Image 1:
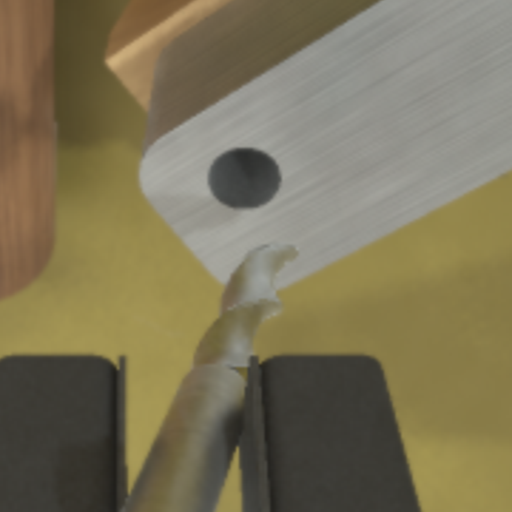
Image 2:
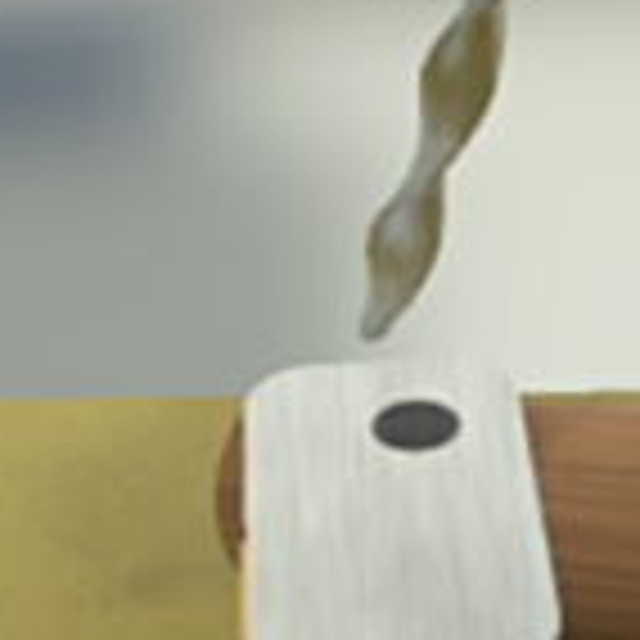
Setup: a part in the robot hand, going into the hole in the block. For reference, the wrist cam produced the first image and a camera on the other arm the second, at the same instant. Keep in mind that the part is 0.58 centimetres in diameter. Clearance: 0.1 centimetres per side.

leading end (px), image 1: (270, 256)
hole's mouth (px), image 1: (244, 179)
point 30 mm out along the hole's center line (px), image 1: (235, 370)
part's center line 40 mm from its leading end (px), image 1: (198, 436)
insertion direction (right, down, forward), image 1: [0.09, -0.71, 0.69]
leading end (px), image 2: (375, 323)
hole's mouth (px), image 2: (416, 425)
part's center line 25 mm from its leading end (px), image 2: (470, 44)
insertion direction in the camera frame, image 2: [0.02, 0.72, 0.69]
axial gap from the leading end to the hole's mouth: 11.3 mm
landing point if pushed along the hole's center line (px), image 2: (383, 438)
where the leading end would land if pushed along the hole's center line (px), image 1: (272, 191)
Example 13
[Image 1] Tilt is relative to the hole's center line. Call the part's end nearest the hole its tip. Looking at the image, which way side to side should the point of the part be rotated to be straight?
Left
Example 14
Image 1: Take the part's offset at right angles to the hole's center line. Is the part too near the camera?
No
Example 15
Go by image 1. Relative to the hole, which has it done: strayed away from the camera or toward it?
away
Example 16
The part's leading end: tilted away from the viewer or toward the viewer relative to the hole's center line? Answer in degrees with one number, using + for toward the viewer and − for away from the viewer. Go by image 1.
-18
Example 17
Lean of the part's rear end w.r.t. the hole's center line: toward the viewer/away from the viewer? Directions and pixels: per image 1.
toward
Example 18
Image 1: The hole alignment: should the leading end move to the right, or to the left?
left
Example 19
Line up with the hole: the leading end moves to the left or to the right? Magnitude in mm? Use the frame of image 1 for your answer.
left, 2.9 mm
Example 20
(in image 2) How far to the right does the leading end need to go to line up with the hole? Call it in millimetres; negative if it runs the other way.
2.8
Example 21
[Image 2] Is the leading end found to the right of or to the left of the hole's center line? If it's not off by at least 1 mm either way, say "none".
left
